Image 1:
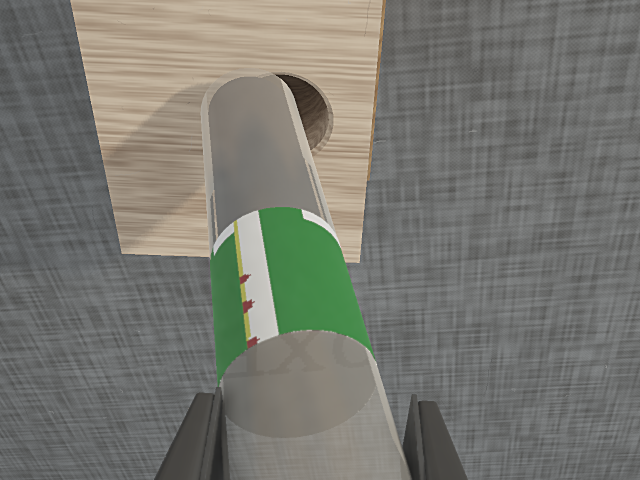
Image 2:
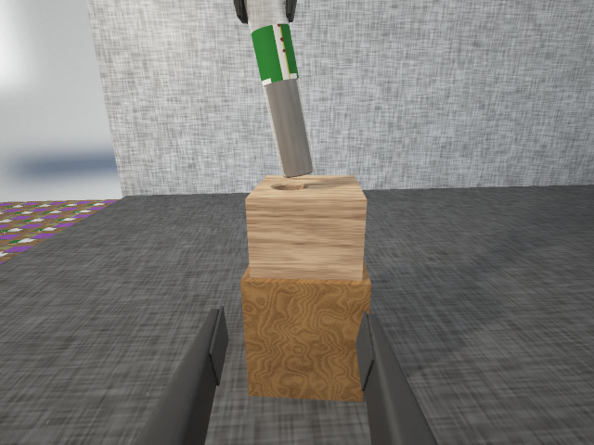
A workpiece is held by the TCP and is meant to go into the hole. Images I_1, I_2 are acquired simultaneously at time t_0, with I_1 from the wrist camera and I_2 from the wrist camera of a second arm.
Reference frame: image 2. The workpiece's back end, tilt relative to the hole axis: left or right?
Left

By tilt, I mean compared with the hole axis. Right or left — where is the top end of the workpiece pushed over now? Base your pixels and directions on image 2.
It is pushed over to the left.

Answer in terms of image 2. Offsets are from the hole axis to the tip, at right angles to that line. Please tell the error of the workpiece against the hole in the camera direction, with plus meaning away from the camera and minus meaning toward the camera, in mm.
-8.6 mm

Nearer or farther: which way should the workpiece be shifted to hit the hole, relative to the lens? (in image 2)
Farther
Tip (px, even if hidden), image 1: (248, 111)
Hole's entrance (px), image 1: (281, 120)
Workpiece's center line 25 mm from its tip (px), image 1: (258, 164)
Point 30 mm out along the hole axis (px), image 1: (272, 184)
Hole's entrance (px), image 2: (289, 186)
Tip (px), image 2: (299, 173)
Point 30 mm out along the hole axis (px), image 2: (289, 143)
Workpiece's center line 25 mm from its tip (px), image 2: (291, 136)
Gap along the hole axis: 10.4 mm
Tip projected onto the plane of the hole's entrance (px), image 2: (299, 188)
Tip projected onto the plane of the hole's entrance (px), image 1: (252, 91)
